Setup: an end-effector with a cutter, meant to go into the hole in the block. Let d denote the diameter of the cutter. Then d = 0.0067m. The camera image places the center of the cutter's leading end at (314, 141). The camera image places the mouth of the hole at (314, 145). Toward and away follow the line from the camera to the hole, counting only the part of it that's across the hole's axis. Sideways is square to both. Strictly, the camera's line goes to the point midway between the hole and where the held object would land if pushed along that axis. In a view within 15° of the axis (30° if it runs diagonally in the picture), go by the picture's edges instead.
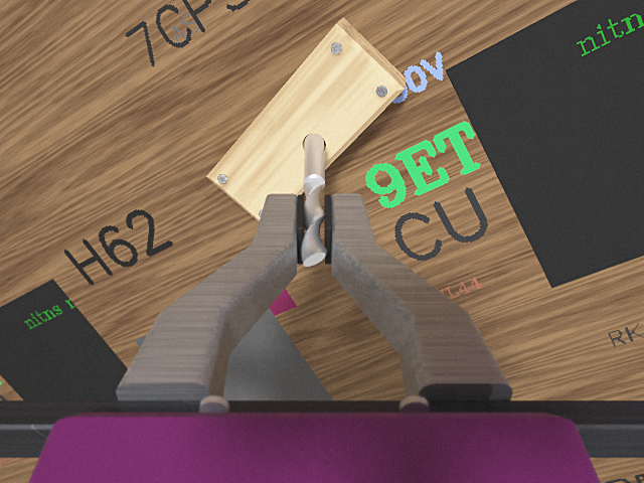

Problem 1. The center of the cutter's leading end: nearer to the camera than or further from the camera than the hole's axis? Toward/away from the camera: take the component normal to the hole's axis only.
Nearer
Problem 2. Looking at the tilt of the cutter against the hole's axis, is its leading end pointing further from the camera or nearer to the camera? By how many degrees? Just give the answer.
3° nearer
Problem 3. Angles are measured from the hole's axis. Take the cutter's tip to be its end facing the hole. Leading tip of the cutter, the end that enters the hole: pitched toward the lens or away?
Toward the lens
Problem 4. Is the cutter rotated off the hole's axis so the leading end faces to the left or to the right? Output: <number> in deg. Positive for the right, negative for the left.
-13
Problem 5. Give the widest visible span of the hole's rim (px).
24
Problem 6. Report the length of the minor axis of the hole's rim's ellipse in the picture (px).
22
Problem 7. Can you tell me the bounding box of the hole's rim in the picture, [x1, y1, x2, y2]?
[302, 133, 325, 156]
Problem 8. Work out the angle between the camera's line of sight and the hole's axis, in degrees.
21
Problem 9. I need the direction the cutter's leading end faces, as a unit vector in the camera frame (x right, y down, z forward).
[0.00, -0.58, 0.82]
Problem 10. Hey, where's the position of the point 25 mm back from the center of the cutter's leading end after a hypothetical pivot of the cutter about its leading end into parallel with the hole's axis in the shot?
(300, 166)
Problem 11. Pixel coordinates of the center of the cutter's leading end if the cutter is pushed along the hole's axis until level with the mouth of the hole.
(320, 130)
